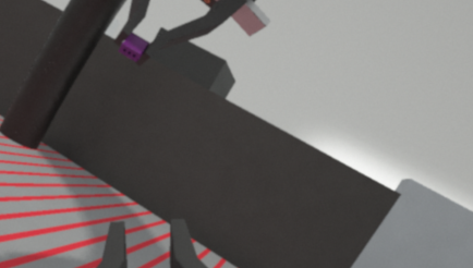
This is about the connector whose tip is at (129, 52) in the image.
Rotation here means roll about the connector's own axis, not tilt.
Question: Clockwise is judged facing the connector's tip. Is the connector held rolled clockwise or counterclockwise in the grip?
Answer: counterclockwise
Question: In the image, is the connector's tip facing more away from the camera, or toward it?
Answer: toward
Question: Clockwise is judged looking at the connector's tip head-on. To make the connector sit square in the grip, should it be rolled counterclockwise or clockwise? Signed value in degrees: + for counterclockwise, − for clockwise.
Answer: -15
